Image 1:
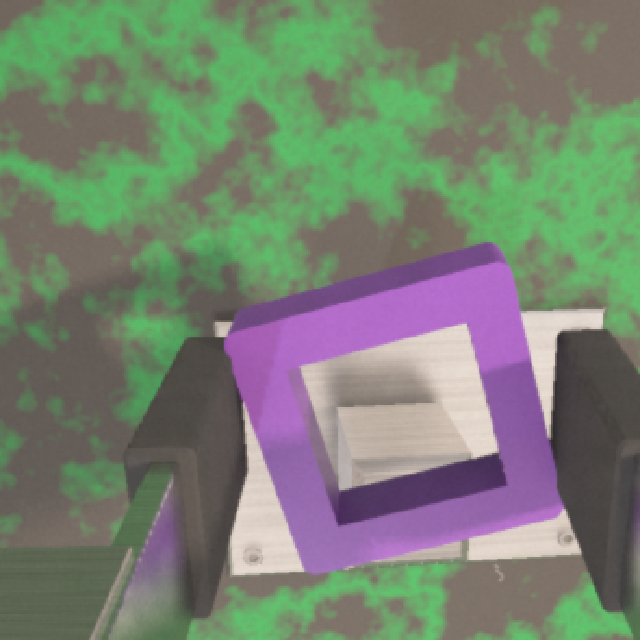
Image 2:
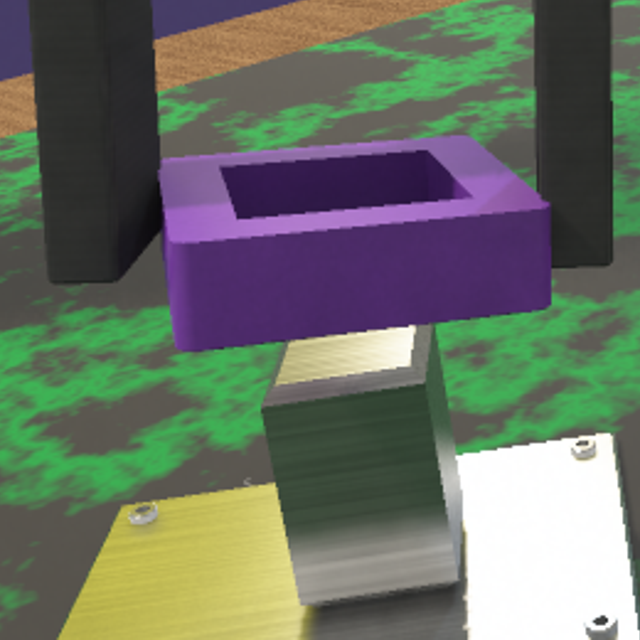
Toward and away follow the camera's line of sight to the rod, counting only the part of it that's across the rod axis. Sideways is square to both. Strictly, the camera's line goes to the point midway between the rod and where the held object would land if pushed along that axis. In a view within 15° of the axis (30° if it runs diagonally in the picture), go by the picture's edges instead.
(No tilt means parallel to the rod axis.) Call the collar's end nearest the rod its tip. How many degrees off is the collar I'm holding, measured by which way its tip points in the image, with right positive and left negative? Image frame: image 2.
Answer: -8°

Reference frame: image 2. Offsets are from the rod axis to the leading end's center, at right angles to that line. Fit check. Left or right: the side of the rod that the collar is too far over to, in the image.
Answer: Right

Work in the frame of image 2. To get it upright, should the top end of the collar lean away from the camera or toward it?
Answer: toward

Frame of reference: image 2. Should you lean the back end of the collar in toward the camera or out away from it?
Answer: toward

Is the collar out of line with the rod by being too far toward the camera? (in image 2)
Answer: Yes

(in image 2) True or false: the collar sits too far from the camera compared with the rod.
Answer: False

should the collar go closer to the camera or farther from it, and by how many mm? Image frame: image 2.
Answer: farther from the camera, 31.2 mm
